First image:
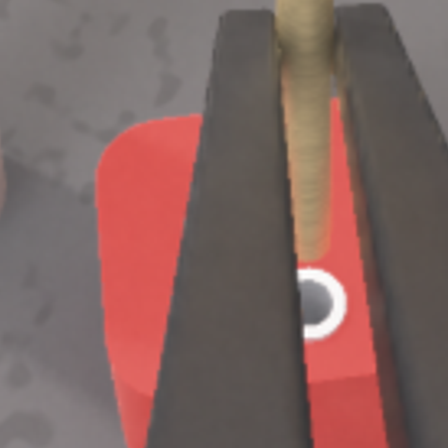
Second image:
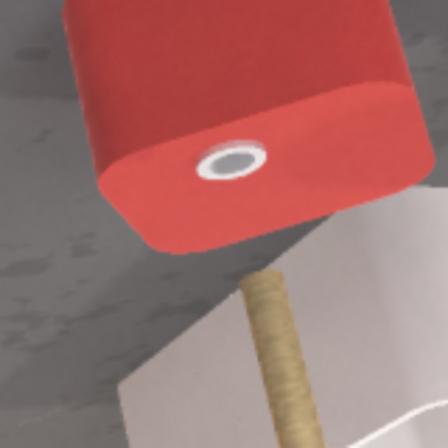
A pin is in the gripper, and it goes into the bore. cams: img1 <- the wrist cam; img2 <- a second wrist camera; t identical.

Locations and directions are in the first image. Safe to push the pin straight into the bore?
Yes. It's lined up and straight, so guide it straight in.
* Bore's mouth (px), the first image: (308, 302)
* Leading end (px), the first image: (307, 240)
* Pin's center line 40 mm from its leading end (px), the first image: (305, 60)
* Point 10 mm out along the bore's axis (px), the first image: (308, 266)
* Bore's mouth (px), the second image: (231, 163)
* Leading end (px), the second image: (261, 278)
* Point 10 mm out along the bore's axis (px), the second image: (248, 229)
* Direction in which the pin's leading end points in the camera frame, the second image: [-0.23, -0.92, 0.31]
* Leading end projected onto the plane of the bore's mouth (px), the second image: (232, 162)
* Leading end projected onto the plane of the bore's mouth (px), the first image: (307, 304)
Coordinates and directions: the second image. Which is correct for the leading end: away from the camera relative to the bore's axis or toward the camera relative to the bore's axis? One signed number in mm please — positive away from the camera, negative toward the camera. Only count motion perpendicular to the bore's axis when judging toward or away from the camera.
-0.2
